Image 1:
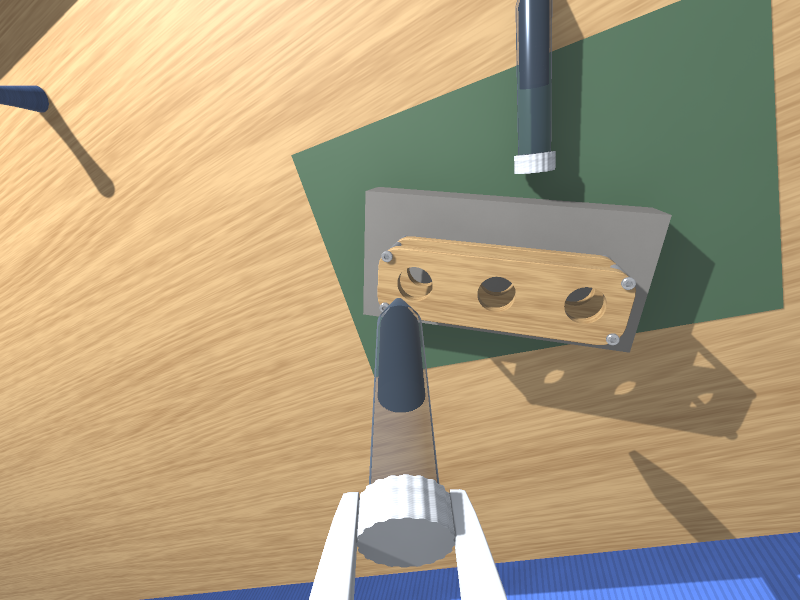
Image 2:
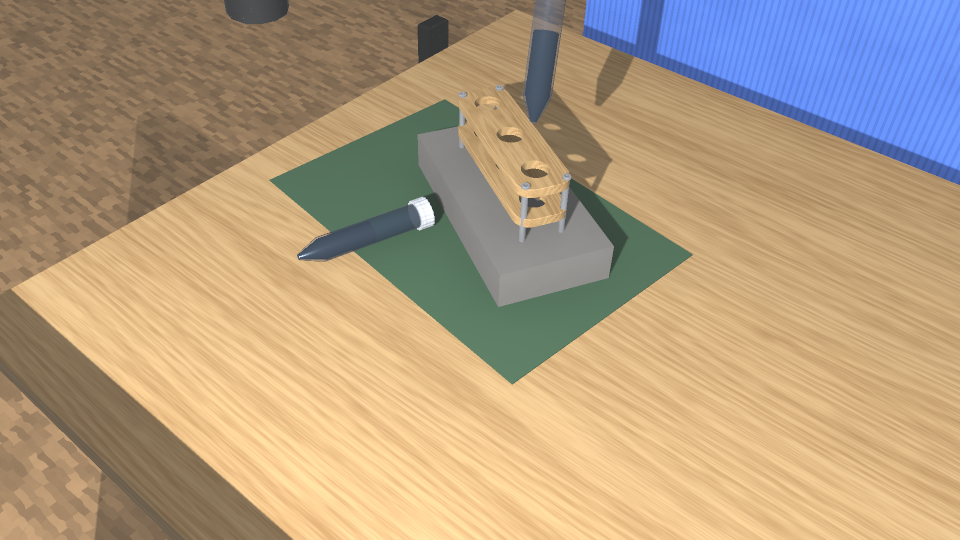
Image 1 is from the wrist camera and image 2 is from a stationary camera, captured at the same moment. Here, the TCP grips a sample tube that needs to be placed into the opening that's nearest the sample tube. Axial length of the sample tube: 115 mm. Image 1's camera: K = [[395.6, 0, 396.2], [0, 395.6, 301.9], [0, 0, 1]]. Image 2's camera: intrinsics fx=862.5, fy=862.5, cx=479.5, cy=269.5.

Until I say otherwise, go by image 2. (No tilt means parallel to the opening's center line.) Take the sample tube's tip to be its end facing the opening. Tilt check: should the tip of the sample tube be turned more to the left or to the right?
right

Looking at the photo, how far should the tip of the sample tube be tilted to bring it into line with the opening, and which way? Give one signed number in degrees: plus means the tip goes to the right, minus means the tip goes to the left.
4°

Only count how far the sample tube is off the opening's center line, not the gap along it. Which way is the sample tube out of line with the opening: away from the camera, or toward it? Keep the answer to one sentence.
It is out of line toward the camera.

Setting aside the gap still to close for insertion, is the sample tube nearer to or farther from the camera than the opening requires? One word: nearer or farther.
nearer

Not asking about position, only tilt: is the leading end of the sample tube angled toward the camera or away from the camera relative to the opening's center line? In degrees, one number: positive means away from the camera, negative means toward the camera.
-18

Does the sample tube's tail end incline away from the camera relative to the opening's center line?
yes

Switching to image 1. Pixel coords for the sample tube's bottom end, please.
(398, 302)

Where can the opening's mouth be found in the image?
(414, 284)

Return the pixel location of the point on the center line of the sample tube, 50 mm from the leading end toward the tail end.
(400, 370)

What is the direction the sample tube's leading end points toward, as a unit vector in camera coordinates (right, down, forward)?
[-0.01, -0.55, 0.84]

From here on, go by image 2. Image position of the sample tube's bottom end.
(533, 122)

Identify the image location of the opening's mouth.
(535, 169)

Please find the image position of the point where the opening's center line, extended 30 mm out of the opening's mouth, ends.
(538, 135)

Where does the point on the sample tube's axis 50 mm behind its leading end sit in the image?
(543, 52)

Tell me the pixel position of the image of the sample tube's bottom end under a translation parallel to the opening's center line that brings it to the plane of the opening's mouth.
(529, 170)

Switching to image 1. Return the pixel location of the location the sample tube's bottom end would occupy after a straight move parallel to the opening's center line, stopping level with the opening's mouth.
(415, 277)

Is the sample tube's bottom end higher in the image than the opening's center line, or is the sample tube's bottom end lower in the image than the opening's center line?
higher

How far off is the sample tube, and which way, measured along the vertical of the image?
4.6 mm toward the top
